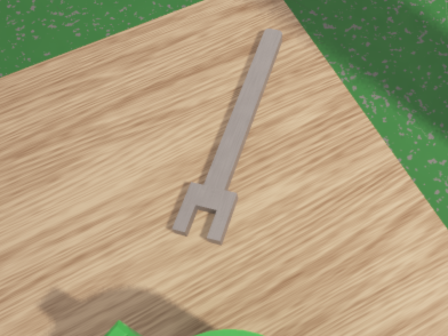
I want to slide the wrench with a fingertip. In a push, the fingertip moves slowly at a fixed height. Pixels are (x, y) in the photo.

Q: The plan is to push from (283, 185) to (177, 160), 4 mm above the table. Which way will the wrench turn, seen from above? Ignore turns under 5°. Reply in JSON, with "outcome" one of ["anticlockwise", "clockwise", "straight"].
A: {"outcome": "clockwise"}
